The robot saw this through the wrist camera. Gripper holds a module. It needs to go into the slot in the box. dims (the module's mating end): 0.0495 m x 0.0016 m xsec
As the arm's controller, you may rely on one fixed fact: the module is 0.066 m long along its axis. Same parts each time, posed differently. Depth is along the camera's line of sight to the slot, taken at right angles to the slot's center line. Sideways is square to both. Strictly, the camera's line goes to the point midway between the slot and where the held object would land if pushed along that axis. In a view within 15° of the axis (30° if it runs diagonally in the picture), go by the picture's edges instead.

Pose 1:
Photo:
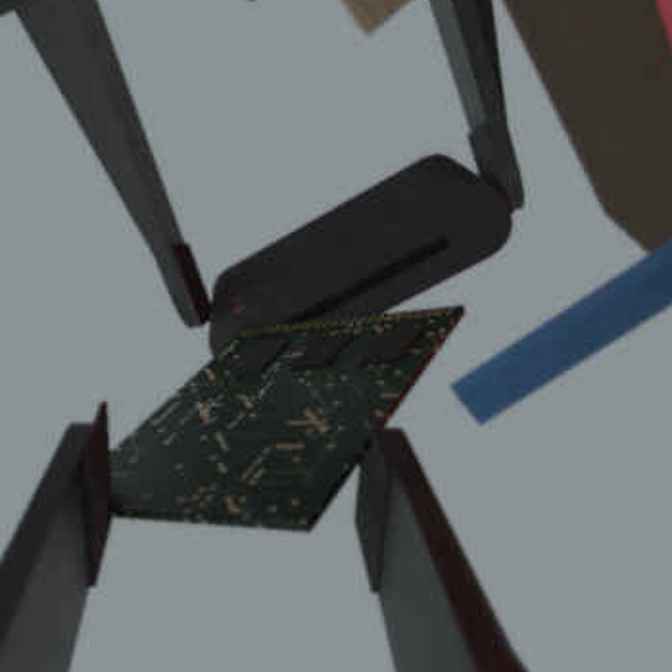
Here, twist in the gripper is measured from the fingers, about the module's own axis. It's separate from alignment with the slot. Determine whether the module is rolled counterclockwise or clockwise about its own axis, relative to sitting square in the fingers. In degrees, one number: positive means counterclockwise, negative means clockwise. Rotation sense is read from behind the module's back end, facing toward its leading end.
23

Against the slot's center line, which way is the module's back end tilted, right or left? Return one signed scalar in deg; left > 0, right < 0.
31

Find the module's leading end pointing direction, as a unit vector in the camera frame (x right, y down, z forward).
[0.51, -0.52, 0.68]

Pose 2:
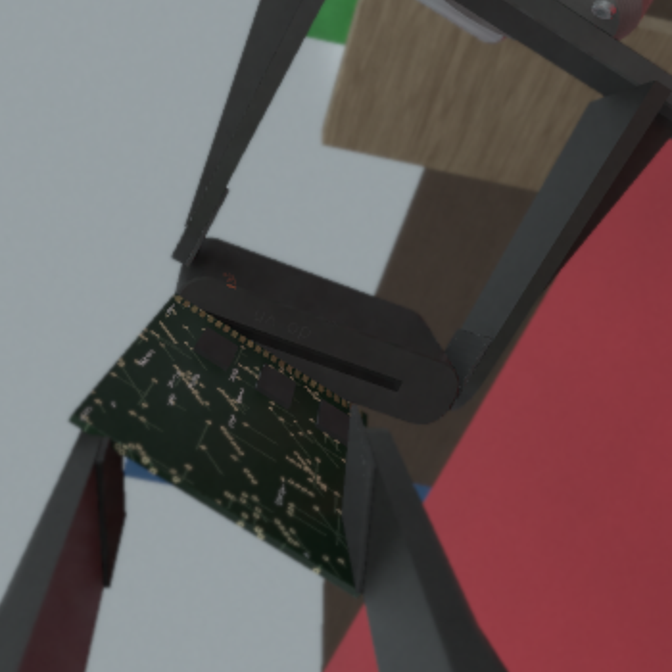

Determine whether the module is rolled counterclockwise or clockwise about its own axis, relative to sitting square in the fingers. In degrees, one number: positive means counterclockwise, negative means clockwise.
-30

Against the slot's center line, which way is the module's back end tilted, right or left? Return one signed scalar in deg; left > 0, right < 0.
8

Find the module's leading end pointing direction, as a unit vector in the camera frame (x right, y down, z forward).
[0.18, -0.39, 0.90]
